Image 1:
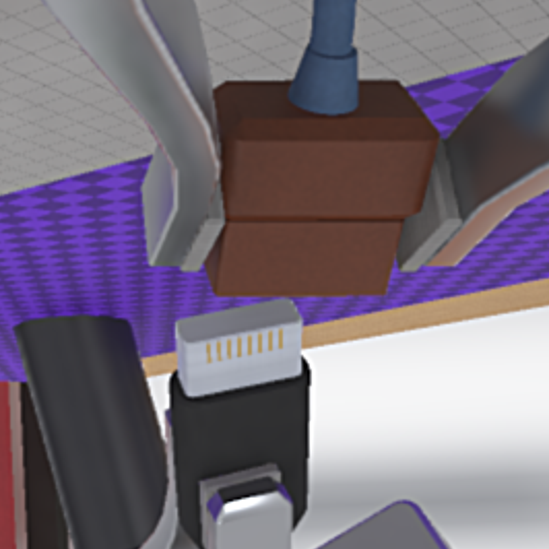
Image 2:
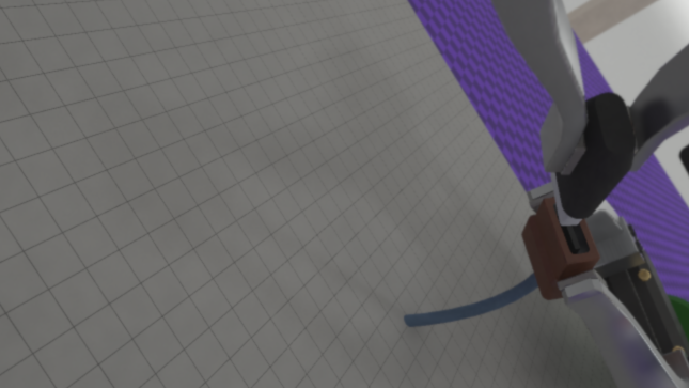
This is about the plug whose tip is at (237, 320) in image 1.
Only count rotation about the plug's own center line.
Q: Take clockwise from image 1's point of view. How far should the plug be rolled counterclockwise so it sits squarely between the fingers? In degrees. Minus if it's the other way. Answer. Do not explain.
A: +3

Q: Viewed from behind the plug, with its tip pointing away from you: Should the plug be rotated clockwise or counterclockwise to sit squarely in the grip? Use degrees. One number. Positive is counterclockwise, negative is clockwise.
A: -3
